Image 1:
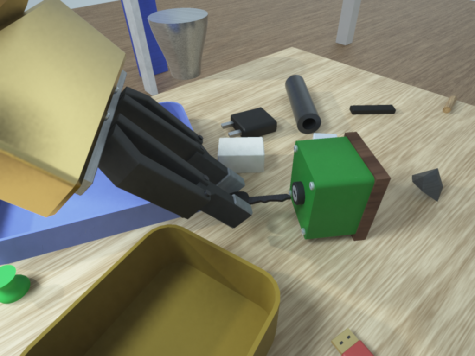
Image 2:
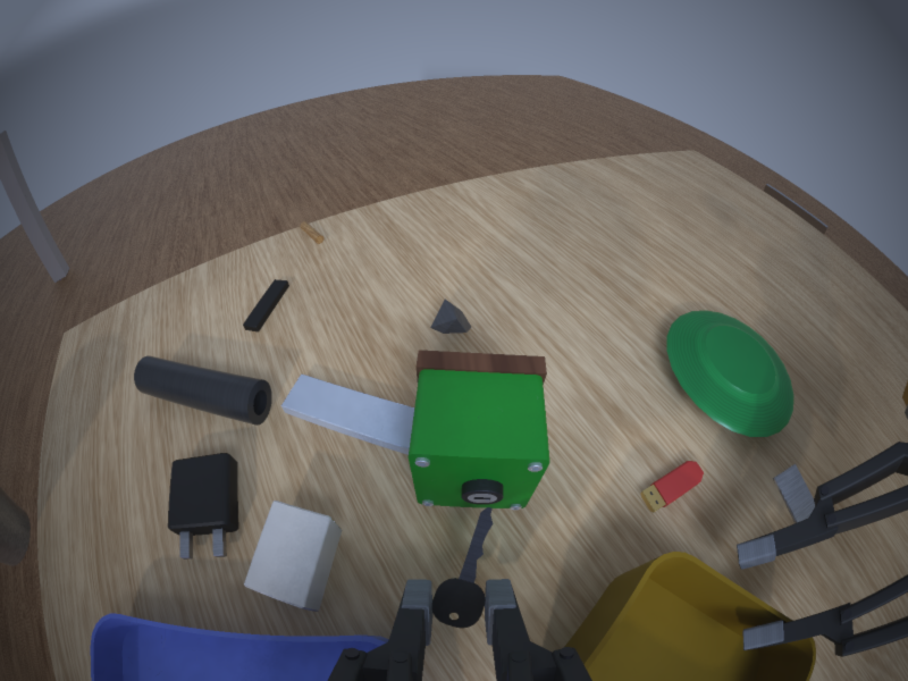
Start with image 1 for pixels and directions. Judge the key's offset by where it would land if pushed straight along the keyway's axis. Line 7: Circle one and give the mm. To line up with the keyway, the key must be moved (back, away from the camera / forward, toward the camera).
Back, away from the camera, 2.1 mm
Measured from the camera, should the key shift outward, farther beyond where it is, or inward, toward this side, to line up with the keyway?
Outward
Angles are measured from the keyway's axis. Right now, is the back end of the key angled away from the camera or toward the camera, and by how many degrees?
Away from the camera, 21 degrees
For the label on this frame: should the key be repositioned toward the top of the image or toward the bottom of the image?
Top
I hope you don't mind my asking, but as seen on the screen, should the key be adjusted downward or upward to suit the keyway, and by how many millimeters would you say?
Upward, 2.7 mm
